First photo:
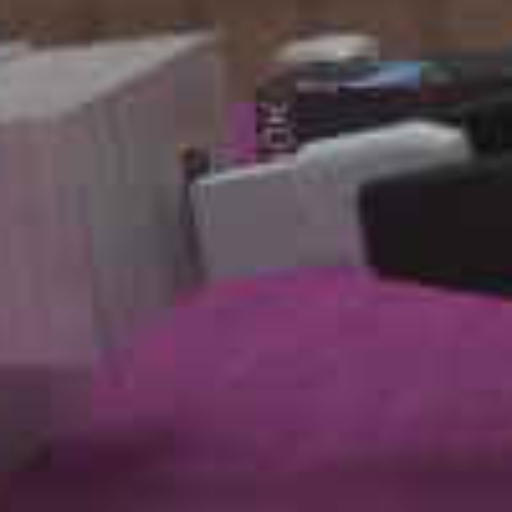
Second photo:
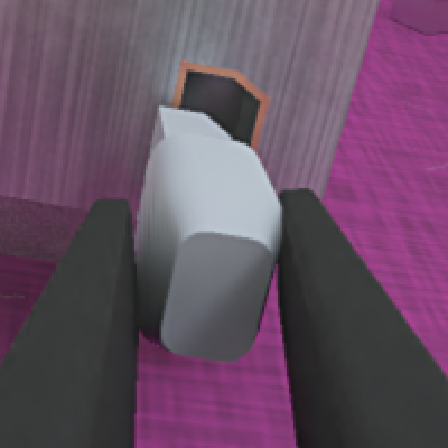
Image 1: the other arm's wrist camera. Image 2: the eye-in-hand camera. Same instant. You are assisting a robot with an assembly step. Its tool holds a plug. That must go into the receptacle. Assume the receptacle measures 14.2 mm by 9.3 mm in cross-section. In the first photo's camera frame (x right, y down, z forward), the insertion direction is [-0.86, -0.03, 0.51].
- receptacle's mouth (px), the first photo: (199, 193)
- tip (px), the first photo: (209, 226)
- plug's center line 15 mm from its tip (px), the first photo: (307, 208)
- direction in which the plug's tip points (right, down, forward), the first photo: [-0.86, 0.09, 0.51]
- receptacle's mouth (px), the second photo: (213, 133)
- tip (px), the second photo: (184, 168)
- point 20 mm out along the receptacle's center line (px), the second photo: (219, 204)
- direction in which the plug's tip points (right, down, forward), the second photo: [-0.06, -0.41, 0.91]
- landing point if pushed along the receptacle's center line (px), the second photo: (184, 162)
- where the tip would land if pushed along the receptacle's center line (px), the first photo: (196, 227)

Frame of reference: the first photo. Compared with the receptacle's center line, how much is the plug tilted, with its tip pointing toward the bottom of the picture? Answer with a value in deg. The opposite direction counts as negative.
+7

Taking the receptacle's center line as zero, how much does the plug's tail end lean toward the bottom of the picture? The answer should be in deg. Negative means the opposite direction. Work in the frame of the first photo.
-7

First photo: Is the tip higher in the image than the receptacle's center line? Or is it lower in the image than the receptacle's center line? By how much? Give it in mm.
lower, 4.8 mm

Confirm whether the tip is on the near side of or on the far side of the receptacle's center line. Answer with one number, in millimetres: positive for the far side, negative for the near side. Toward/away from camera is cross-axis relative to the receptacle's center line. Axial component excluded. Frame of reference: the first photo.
-1.6

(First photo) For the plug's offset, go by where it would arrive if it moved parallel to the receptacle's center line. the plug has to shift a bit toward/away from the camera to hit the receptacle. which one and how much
away, 1.6 mm
